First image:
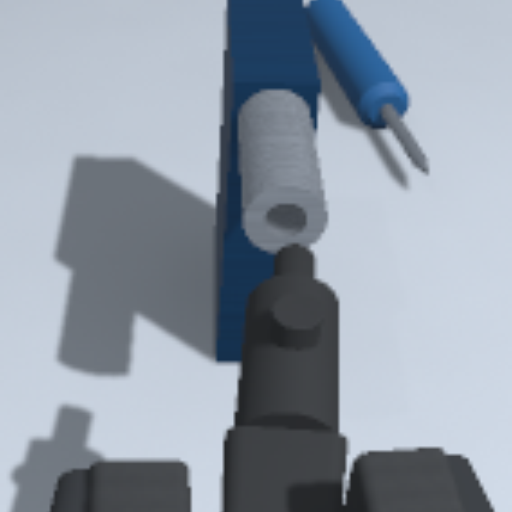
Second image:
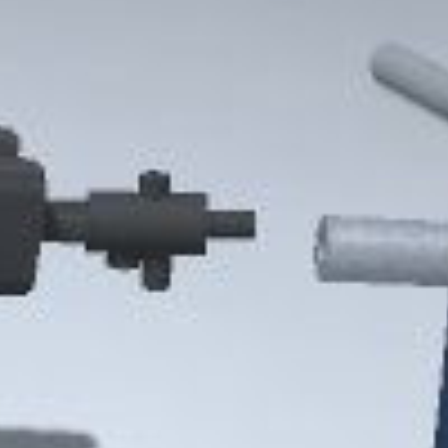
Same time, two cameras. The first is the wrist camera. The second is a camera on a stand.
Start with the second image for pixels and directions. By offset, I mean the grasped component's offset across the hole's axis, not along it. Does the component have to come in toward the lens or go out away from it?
out

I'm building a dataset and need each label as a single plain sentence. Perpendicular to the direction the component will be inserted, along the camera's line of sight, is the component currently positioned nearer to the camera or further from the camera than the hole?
It is positioned nearer to the camera.

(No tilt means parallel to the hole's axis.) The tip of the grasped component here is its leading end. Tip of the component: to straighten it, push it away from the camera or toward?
Away

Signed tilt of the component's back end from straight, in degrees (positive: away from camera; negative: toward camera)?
+6°

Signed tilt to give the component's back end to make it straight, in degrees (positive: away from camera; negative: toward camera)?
-6°

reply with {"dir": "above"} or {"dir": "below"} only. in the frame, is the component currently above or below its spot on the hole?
{"dir": "above"}

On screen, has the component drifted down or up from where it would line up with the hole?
Up
